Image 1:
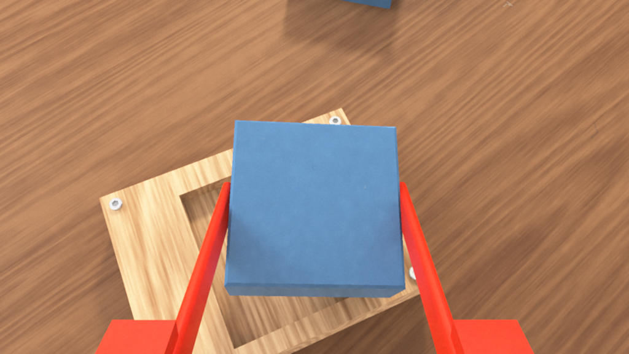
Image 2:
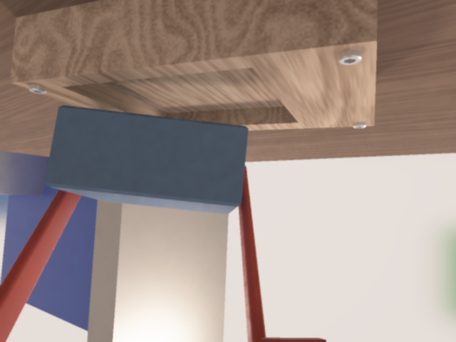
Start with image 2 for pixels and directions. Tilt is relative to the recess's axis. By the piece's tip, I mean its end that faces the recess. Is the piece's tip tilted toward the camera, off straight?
No.

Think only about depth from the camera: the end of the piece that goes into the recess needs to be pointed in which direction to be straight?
Toward the camera

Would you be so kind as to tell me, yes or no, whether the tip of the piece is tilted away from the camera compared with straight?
Yes

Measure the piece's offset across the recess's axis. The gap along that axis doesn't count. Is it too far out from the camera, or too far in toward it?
Too far out from the camera, 3.1 mm.

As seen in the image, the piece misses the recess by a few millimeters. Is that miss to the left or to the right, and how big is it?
To the left, 10.1 mm

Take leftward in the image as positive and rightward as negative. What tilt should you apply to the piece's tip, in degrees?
4.0°
